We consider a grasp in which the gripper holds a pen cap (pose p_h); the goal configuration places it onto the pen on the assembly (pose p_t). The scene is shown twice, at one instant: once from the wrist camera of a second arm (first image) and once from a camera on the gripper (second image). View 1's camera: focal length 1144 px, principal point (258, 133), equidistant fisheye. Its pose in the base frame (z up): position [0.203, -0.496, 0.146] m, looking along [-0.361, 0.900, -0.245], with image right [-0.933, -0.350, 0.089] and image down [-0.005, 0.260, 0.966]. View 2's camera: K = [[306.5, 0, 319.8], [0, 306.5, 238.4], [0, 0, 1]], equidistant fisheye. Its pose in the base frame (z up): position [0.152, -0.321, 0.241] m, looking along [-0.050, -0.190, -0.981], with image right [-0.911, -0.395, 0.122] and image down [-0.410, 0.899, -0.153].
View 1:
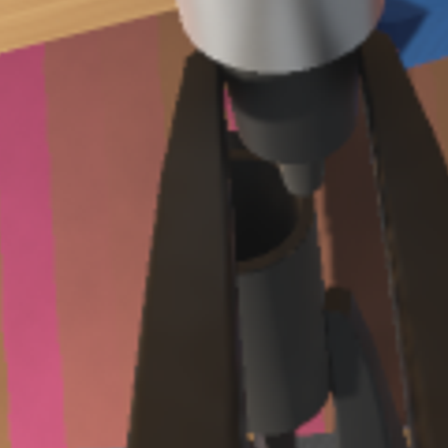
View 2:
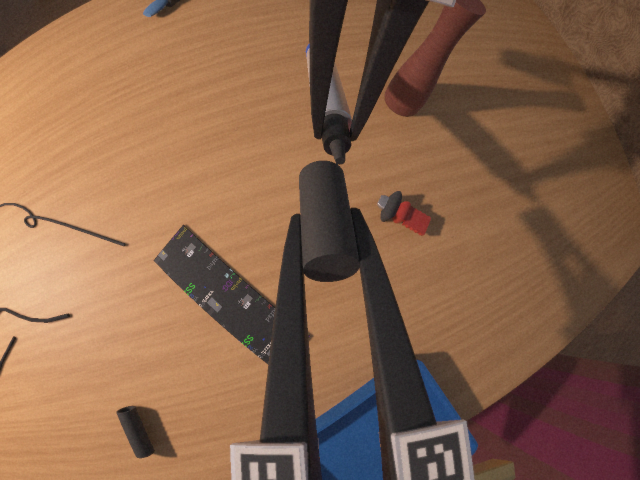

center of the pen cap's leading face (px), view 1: (236, 208)
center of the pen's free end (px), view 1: (304, 180)
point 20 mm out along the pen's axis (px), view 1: (315, 276)
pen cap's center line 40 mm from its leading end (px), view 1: (268, 366)
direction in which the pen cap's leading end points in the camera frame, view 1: [-0.10, -0.64, -0.76]
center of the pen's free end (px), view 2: (340, 161)
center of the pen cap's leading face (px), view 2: (321, 177)
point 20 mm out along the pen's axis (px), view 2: (346, 194)
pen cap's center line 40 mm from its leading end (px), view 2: (330, 258)
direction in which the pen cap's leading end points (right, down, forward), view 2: [-0.07, -0.82, 0.57]
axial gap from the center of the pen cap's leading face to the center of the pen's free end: 8 mm
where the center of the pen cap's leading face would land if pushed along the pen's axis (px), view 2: (320, 165)
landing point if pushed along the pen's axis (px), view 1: (228, 169)

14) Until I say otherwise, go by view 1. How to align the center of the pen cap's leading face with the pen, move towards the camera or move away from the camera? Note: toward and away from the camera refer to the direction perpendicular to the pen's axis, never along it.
towards

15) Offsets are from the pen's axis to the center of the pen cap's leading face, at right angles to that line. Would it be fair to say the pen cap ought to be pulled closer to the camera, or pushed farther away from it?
pulled

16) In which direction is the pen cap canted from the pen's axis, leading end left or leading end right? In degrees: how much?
0°
